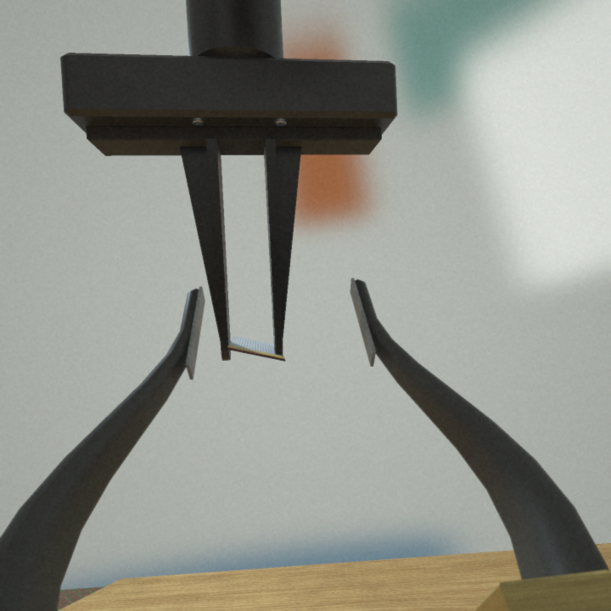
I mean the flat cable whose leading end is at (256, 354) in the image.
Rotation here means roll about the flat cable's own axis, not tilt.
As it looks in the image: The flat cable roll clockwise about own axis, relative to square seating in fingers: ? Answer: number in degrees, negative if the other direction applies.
16
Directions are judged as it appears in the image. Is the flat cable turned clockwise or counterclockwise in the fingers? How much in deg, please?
clockwise, 16°
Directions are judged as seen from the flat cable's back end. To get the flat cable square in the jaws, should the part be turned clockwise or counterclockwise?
clockwise
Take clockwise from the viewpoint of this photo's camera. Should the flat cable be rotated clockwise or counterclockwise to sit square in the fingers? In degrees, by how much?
counterclockwise, 16°
